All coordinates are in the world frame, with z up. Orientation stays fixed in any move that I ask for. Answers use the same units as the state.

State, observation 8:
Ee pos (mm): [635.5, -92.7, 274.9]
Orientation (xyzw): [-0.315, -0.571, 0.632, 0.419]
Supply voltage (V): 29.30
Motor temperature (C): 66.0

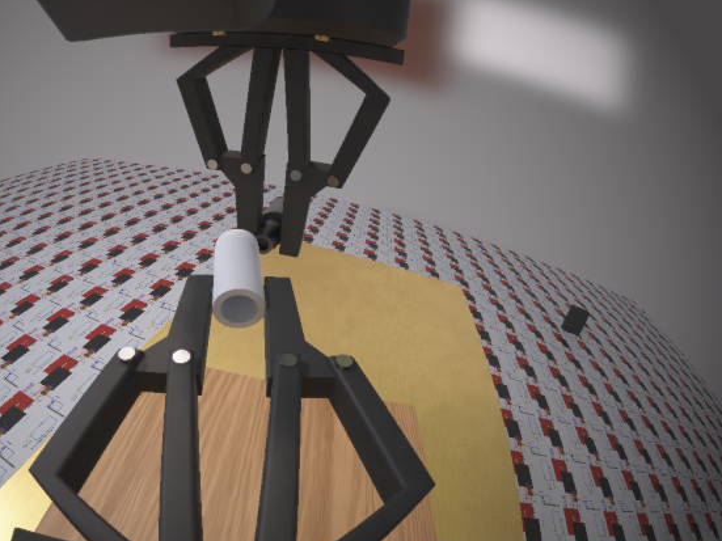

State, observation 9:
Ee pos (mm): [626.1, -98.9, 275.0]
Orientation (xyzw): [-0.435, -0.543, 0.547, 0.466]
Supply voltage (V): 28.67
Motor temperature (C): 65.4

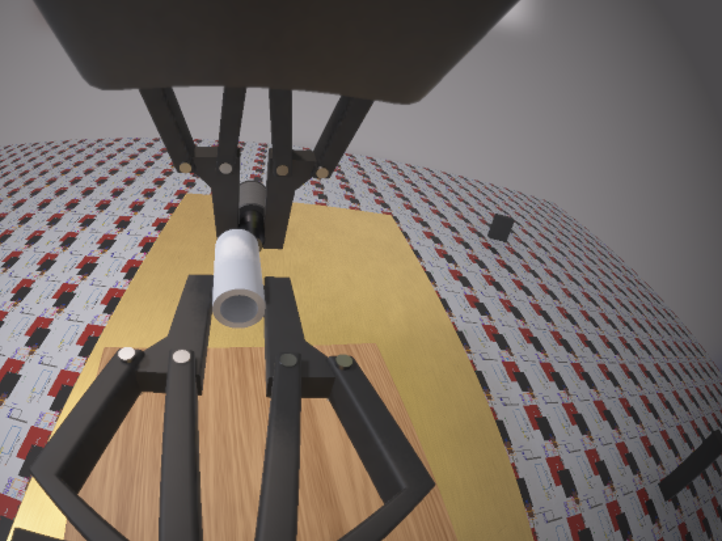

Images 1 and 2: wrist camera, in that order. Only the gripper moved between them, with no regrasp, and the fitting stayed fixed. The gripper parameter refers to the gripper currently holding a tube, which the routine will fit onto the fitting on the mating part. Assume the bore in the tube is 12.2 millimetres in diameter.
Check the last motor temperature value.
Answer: 65.4 C
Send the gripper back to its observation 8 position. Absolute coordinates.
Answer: [635.5, -92.7, 274.9]
